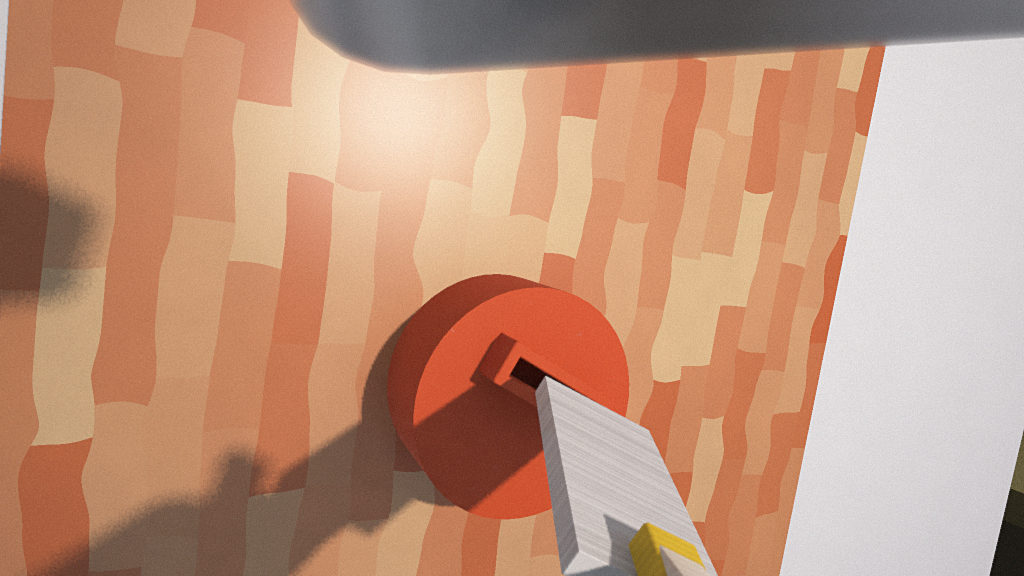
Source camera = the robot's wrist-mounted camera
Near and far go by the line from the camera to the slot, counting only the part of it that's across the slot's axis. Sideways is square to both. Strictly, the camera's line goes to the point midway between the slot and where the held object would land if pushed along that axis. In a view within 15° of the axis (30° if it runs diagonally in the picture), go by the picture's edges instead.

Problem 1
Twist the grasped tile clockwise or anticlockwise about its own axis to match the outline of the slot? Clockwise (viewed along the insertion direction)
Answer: clockwise

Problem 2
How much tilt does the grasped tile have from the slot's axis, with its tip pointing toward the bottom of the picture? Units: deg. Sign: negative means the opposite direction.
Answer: -19

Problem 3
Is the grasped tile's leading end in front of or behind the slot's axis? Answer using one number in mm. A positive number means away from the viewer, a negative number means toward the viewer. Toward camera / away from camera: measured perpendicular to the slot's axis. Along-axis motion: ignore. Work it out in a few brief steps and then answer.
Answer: Tip at [592, 410], slot at [558, 392]
Gap along the axis ≈ 18.6 mm
Pushed straight in, it lands at [563, 393]
Its miss has a component of 4.7 px away from the viewer
Scale that way ≈ 2.44 px/mm
Offset = 4.7 / 2.44 = 1.9 mm
Answer: 1.9

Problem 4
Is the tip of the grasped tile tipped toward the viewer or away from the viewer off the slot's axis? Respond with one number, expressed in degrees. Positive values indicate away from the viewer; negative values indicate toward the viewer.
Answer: 16
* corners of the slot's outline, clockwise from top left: [520, 357], [603, 407], [593, 425], [509, 376]
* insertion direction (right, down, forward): [-0.42, -0.16, 0.90]
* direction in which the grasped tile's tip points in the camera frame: [-0.02, -0.29, 0.96]
